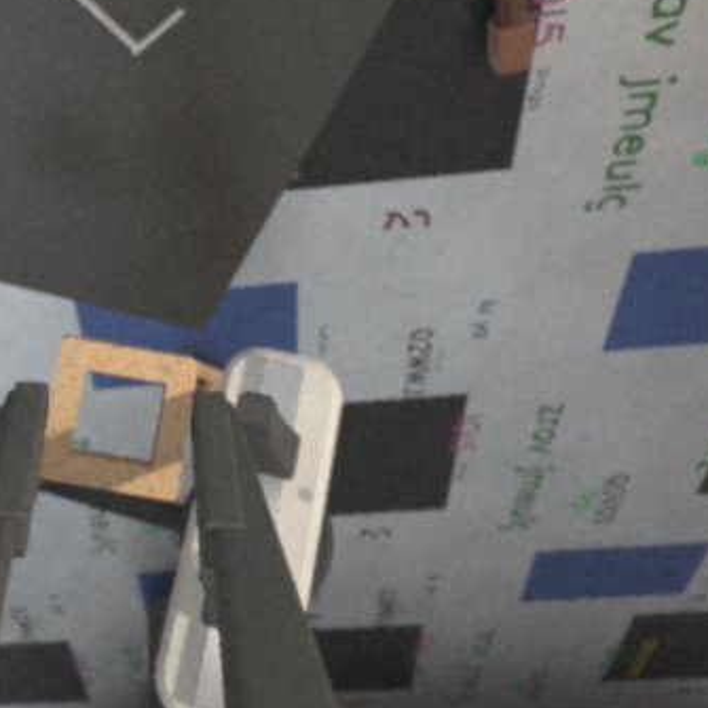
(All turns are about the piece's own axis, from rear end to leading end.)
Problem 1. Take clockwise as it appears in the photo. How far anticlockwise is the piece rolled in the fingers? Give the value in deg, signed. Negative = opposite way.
-7.1

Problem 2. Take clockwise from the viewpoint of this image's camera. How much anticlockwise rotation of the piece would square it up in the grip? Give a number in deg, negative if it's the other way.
7.1

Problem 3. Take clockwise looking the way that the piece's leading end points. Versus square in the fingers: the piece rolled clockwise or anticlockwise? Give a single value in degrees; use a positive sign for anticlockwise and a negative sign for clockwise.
-7.1

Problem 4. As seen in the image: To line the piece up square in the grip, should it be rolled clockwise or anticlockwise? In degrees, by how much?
7.1° anticlockwise
